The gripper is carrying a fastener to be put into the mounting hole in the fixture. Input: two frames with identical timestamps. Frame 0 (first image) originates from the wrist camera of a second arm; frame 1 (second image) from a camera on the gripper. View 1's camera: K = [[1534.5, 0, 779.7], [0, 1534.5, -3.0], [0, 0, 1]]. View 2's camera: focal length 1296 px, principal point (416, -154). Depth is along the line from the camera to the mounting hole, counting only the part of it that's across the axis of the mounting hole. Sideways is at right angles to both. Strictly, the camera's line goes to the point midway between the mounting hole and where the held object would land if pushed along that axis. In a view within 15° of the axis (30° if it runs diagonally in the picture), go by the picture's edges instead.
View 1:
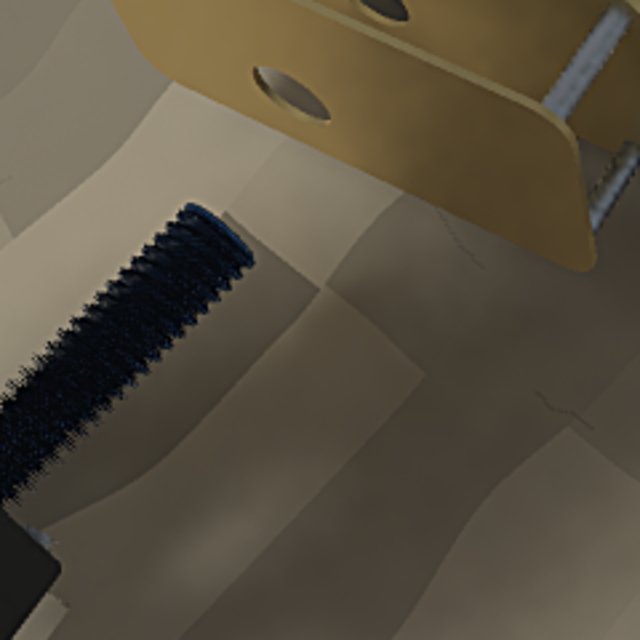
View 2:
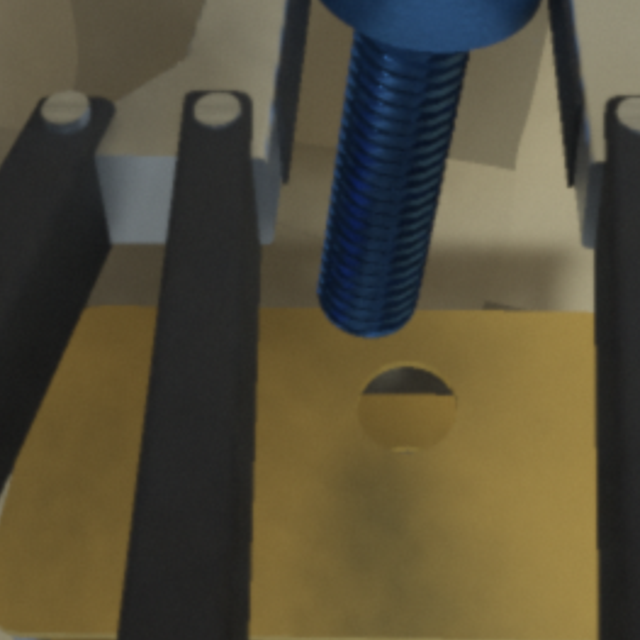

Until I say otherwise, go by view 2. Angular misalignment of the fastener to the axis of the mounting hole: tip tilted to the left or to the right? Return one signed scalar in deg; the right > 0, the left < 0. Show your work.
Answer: Tip at (367, 296)
50 mm back along its center line: (409, 53)
If it were straight, that would be at (360, 50)
The difference has a component of 49.7 px to the right
At about 7.58 px/mm, that's 49.7 / 7.58 = 6.6 mm
Its rear end leans asin(6.6 / 50) = 8° that way, so its tip points to the left
=> -8
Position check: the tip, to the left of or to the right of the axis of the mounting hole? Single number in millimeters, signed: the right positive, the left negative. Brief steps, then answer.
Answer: Tip at (367, 296), mounting hole at (406, 405)
Gap along the axis ≈ 27.4 mm
Pushed straight in, it lands at (370, 403)
Its miss has a component of 36.3 px to the left
Scale that way ≈ 6.08 px/mm
Offset = 36.3 / 6.08 = 6.0 mm
=> -6.0
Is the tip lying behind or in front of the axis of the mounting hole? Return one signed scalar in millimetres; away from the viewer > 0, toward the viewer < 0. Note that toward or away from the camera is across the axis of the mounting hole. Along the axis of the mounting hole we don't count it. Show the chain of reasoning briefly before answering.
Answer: View 2: tip at (367, 296), mounting hole at (406, 405)
View 1: tip at (222, 232), mounting hole at (291, 96)
Let g be the gap along the axis, d the offset away from view 2's camera, and s the offset to the right in view 2
s ≈ -6.0 mm
In view 2 it looks 15.3 mm out along the axis: 0.55 g + 0.83 d + 0.02 s = 15.3
In view 1 it looks 24.9 mm out along the axis: 0.94 g + 0.28 d + 0.18 s = 24.9
Solving: g = 27.5 mm, d = 0.3 mm
=> 0.3
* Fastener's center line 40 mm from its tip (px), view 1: (35, 421)
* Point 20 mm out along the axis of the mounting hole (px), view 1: (221, 183)
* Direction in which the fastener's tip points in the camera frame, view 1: [0.55, -0.67, 0.50]
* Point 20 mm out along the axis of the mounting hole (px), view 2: (406, 328)
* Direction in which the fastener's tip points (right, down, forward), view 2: [-0.13, 0.83, 0.55]
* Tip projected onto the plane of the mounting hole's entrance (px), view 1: (319, 109)
